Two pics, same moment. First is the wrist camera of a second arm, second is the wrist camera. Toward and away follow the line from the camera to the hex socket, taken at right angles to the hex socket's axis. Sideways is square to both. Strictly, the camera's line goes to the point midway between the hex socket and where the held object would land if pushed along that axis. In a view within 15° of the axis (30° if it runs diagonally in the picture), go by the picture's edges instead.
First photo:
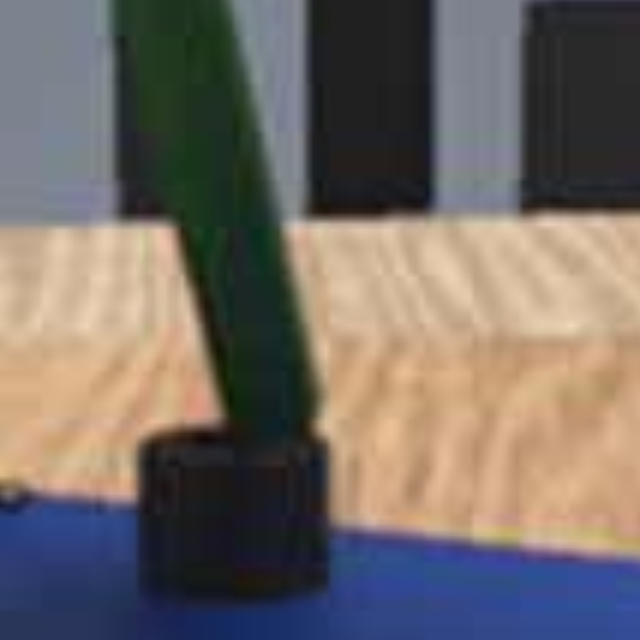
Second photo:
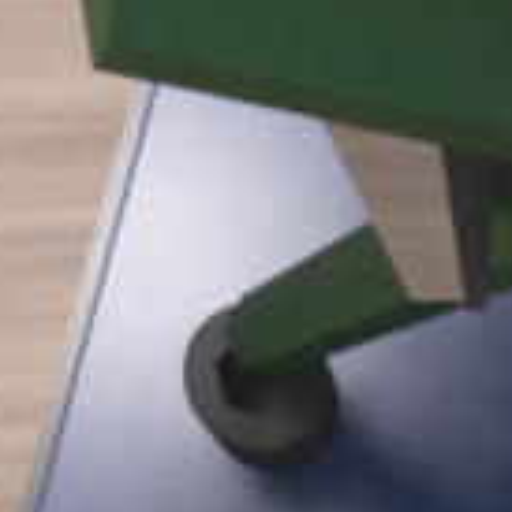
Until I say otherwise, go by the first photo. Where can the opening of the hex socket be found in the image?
(232, 439)
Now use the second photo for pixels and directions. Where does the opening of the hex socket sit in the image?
(256, 376)
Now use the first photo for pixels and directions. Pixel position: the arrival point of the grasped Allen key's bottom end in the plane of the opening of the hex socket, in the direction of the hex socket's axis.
(276, 443)
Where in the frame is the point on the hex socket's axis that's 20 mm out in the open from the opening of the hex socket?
(229, 89)
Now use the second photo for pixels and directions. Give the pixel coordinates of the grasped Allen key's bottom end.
(260, 336)
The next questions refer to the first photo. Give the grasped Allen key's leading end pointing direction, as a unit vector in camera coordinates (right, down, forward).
[0.23, 0.70, 0.67]
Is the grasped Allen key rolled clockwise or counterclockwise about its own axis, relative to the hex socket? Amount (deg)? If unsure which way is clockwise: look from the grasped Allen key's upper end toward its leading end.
counterclockwise, 18°
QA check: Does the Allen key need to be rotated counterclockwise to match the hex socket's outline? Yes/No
No
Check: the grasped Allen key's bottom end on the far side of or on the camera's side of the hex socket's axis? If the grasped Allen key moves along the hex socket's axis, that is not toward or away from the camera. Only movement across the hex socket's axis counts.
camera's side
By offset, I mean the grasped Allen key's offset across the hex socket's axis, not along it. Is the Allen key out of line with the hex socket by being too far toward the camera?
Yes
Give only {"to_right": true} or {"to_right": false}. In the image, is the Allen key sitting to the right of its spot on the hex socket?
{"to_right": true}
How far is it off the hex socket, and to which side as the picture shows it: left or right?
2.6 mm to the right
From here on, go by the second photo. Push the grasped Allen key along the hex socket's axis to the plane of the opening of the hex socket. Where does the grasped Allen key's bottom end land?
(263, 340)
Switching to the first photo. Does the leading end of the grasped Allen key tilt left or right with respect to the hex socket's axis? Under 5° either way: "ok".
right
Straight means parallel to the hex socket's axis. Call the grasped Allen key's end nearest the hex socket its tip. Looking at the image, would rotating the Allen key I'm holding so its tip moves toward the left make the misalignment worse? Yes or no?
No
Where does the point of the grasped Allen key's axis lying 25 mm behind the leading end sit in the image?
(180, 35)
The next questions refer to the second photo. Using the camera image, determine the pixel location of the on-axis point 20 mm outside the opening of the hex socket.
(206, 292)
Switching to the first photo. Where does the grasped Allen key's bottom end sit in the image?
(276, 422)
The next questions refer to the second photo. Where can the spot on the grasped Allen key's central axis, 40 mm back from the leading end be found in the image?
(460, 242)
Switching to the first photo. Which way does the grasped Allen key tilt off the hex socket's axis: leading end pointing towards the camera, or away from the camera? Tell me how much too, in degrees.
away, 22°
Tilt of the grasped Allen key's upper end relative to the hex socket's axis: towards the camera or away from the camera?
towards
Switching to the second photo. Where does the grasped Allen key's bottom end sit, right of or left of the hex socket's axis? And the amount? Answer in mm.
right, 1.9 mm
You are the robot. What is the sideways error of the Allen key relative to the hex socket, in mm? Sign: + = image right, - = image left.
+1.9 mm
